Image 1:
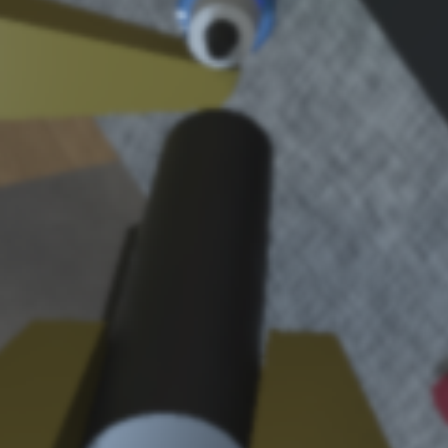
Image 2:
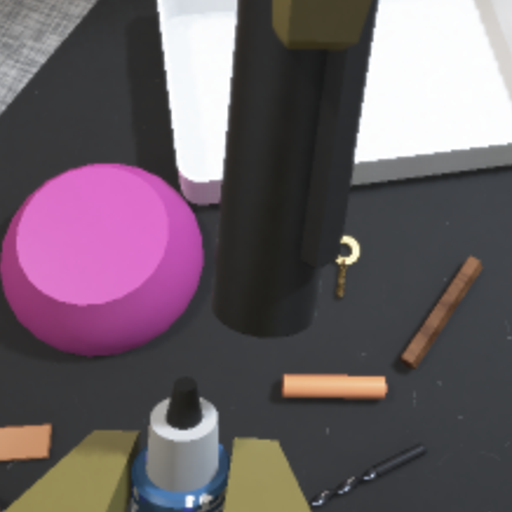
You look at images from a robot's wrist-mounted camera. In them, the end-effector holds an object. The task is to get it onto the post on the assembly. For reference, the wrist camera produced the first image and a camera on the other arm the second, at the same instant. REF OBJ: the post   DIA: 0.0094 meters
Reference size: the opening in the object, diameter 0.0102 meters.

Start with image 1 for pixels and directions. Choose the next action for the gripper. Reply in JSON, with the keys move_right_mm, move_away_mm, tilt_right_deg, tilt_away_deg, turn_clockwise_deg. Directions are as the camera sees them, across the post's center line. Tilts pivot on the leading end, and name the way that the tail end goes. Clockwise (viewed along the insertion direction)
{"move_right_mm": -2.2, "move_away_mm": -9.4, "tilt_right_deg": 0, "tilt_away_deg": -2, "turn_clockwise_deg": 0}
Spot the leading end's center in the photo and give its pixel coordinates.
(218, 158)
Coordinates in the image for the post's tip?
(218, 50)
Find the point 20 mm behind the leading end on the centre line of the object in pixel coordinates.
(201, 257)
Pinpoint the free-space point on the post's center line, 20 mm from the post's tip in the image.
(204, 120)
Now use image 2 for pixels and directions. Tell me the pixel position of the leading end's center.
(263, 308)
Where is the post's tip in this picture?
(185, 383)
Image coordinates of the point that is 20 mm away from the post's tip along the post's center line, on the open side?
(190, 240)
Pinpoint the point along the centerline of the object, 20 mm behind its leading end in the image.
(281, 159)
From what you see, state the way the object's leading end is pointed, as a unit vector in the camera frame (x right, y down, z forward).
[-0.12, 0.93, 0.34]
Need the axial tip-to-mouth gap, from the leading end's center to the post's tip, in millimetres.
9.3
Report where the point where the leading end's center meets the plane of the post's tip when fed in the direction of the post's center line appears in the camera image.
(259, 370)
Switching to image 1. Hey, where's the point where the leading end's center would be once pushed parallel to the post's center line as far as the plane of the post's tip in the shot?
(223, 124)
